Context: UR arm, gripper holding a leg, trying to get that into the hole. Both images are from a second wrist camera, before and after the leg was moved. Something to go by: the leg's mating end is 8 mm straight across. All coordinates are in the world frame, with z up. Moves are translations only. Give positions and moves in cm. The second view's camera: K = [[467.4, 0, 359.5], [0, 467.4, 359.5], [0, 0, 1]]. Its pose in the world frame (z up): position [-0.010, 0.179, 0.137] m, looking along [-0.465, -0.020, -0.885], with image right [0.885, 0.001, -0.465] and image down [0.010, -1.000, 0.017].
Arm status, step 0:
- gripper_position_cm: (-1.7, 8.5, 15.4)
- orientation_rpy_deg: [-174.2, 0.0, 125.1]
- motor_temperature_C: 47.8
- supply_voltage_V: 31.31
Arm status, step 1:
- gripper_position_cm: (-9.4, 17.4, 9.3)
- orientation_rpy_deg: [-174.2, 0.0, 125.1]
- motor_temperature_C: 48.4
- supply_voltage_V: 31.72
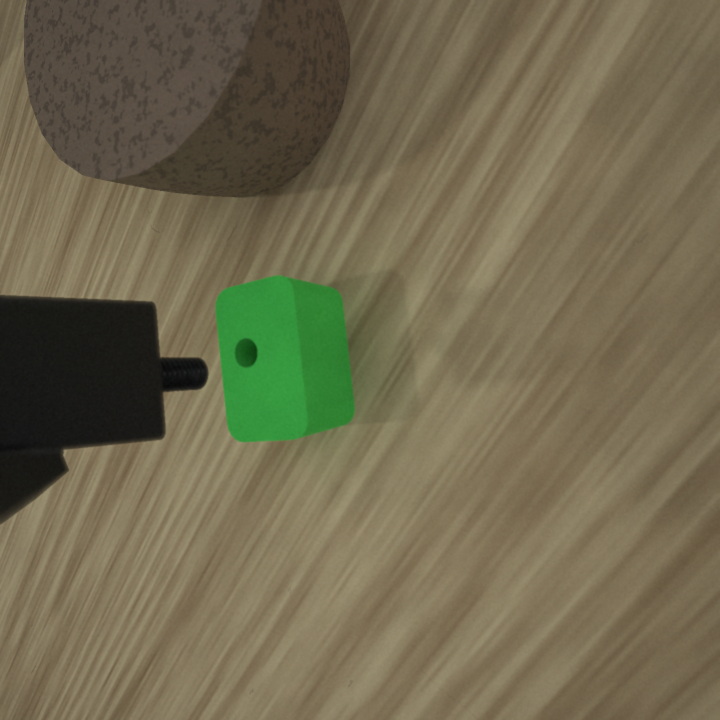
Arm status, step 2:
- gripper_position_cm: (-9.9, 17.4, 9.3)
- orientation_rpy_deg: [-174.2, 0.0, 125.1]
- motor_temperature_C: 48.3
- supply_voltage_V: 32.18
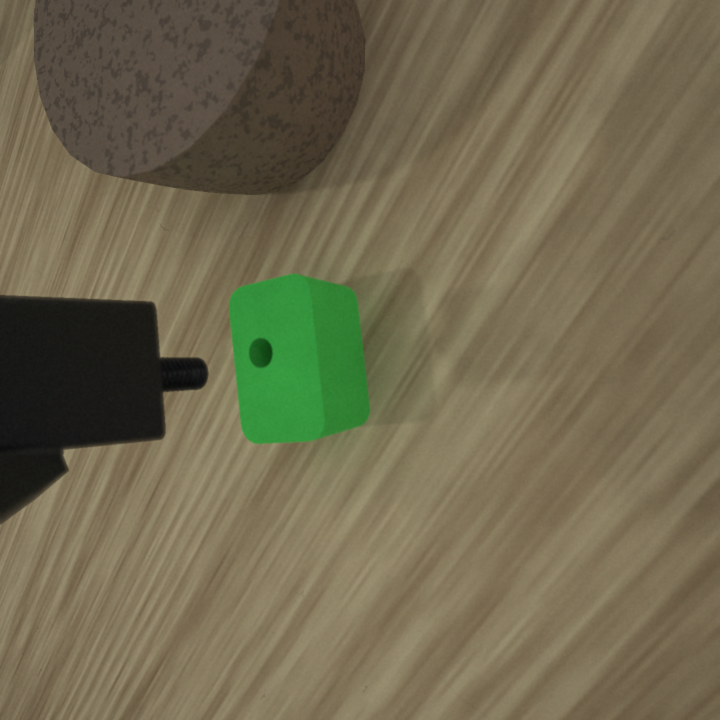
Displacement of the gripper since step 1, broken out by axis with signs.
(-0.5, 0.0, 0.0)
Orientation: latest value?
[-174.2, 0.0, 125.1]
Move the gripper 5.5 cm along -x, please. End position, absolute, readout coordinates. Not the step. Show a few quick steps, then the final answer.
Now at (-9.9, 17.4, 9.3)
Move by (-5.5, 0.0, 0.0)
x: -9.9 - 5.5 = -15.4
y: 17.4 + 0.0 = 17.4
z: 9.3 + 0.0 = 9.3
Answer: (-15.4, 17.4, 9.3)
